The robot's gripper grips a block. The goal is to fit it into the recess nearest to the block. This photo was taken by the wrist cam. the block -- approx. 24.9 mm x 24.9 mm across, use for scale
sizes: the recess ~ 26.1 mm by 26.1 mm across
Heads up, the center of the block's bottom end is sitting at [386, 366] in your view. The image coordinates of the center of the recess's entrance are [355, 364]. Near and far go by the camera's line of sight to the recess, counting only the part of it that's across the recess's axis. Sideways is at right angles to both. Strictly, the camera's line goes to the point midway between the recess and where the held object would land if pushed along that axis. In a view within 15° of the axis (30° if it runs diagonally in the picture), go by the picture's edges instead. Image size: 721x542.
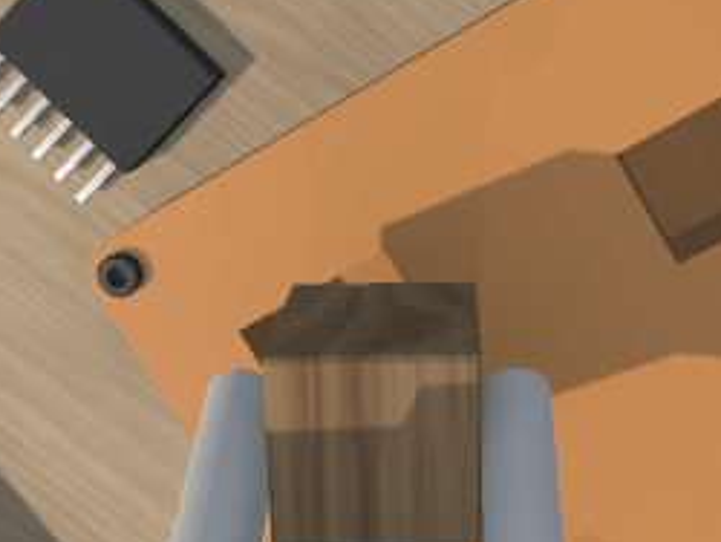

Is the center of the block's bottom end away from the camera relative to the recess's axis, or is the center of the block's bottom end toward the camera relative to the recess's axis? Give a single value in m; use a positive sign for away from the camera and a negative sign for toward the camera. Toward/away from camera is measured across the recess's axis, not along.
-0.0061

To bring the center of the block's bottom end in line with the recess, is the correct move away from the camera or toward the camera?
away
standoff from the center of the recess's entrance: 0.0089 m
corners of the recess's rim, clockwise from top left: [238, 330], [384, 250], [474, 398], [328, 472]
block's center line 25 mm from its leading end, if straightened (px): [348, 451]

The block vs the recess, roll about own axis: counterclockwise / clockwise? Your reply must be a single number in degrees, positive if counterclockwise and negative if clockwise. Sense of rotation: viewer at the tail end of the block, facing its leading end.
-30

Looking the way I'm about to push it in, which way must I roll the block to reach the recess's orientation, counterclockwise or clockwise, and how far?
Counterclockwise, 30°.
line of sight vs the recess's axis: 26 deg
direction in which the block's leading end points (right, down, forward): [-0.02, -0.20, 0.98]

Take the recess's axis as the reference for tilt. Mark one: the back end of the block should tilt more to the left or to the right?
left

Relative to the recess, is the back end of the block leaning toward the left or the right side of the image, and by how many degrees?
Toward the right side, 7 degrees
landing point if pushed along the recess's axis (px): [396, 342]
